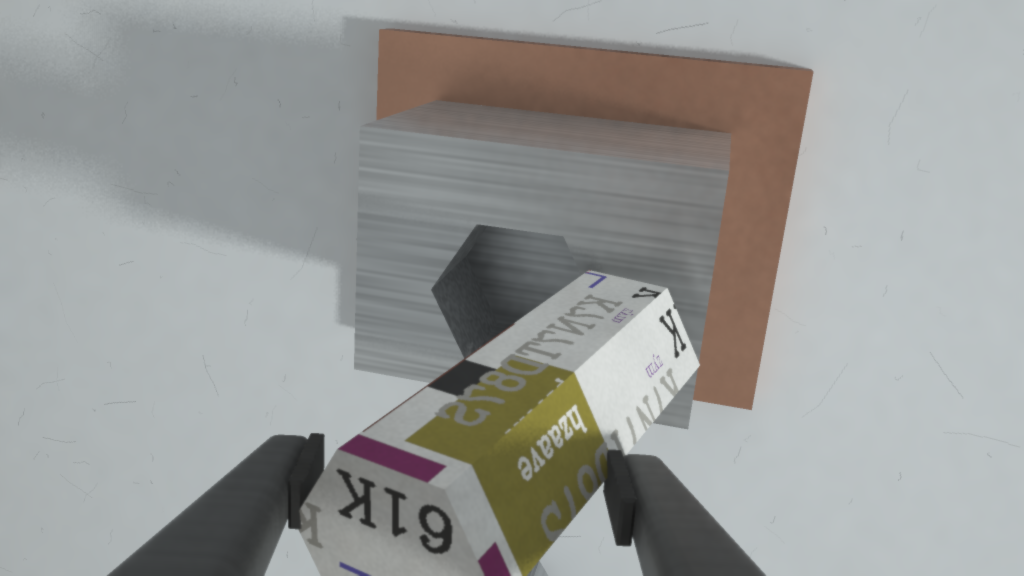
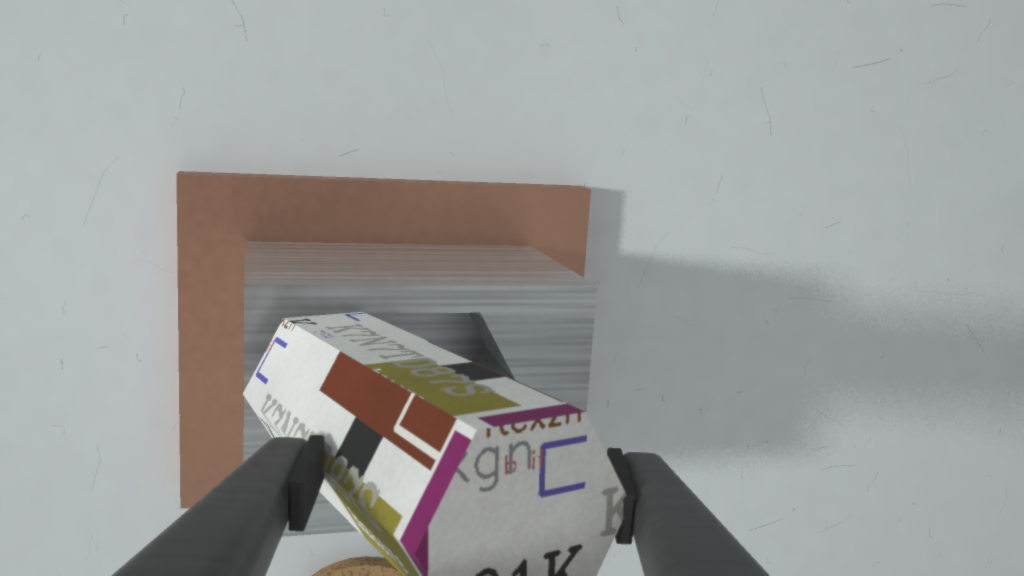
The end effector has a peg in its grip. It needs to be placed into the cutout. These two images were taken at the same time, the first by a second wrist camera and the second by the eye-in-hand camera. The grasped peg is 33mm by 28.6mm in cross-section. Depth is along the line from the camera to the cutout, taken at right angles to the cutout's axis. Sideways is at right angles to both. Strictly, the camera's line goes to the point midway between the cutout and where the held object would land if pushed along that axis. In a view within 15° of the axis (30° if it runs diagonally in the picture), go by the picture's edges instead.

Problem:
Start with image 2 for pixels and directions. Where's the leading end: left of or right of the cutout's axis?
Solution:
Left
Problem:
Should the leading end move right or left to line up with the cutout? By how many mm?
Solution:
Right, 21 mm
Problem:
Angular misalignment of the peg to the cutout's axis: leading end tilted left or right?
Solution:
Left
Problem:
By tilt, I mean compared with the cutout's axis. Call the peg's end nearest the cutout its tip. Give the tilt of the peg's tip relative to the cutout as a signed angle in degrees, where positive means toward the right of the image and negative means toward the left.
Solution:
-16°
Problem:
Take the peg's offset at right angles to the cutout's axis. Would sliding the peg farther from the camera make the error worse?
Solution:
No
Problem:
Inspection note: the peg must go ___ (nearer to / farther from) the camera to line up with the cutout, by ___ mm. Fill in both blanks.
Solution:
Farther from, 12 mm
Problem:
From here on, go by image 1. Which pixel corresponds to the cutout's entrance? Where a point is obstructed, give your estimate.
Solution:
(513,302)
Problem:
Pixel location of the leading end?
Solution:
(621,344)
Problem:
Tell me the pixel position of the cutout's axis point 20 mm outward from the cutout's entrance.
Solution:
(489,335)
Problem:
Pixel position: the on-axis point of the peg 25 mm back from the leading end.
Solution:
(567,395)
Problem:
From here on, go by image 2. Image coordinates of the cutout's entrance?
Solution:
(435,384)
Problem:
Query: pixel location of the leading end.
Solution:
(324,383)
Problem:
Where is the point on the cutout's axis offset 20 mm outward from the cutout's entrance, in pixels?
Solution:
(454,416)
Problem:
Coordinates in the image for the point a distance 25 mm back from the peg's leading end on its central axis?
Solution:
(372,416)
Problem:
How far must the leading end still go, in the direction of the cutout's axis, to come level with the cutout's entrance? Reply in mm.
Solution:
6 mm
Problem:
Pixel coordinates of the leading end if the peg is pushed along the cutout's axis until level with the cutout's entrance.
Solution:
(322,374)
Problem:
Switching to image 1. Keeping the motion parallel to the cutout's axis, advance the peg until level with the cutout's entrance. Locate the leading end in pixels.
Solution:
(624,333)
